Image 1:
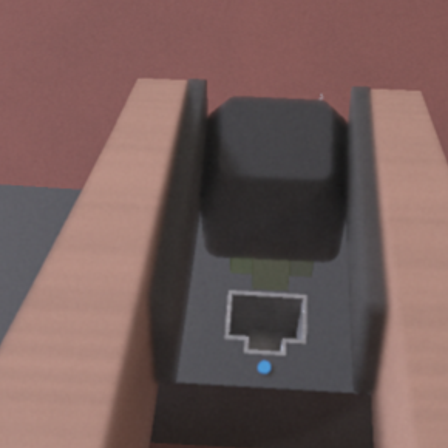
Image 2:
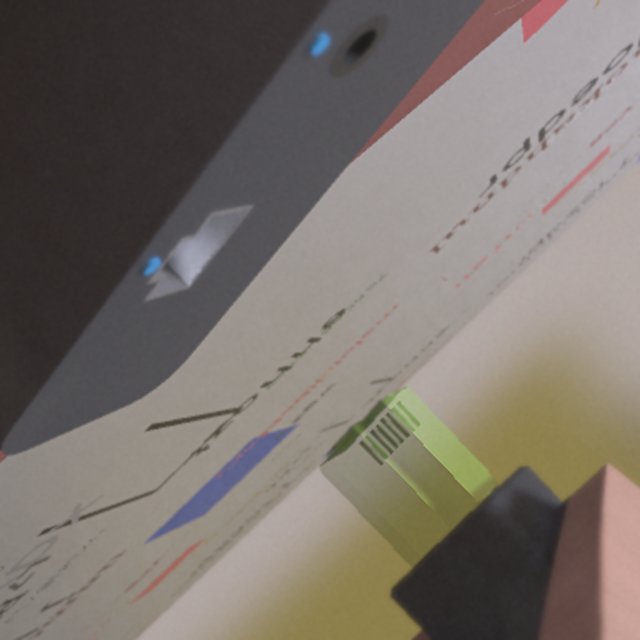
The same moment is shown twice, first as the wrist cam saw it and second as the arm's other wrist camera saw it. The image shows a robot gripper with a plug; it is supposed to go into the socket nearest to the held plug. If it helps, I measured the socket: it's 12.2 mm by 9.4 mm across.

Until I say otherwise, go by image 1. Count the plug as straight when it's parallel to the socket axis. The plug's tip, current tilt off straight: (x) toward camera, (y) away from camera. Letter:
y
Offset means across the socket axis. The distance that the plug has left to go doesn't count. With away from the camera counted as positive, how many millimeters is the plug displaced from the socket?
-1.0 mm
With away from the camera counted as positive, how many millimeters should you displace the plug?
1.0 mm
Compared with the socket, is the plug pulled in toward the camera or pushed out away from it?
Pulled in
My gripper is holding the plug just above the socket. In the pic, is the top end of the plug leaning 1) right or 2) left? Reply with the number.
2
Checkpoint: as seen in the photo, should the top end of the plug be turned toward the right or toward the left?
right
